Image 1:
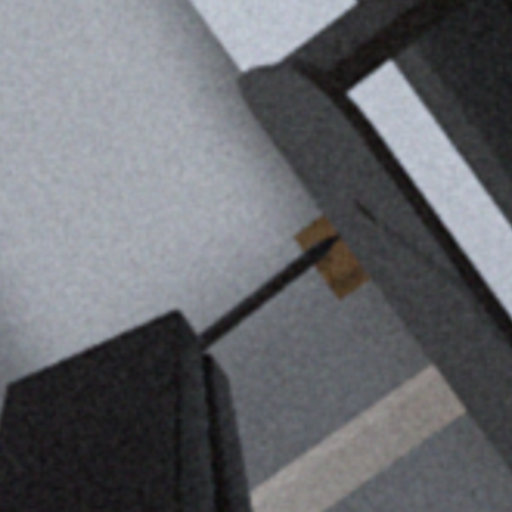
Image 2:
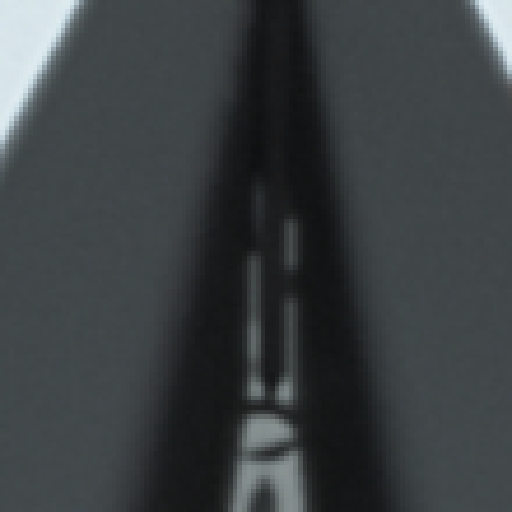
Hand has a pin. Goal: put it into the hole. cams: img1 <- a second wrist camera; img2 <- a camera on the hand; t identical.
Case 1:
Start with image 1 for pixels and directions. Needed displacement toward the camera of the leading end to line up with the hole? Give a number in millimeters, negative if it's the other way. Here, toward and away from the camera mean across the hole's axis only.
-0.6

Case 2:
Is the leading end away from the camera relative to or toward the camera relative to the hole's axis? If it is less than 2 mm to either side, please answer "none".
none

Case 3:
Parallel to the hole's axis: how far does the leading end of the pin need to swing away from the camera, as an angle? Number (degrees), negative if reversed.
-0.1
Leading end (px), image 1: (340, 234)
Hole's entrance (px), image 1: (365, 214)
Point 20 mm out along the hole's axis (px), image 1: (223, 326)
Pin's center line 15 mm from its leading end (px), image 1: (232, 318)
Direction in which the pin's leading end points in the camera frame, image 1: [0.80, -0.59, 0.12]
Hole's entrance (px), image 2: (263, 428)
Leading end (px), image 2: (270, 400)
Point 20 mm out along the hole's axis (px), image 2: (267, 225)
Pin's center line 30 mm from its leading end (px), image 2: (277, 66)
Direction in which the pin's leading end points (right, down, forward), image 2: [0.01, 0.71, 0.70]
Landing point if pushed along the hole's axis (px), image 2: (269, 435)
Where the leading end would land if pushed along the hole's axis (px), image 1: (366, 213)
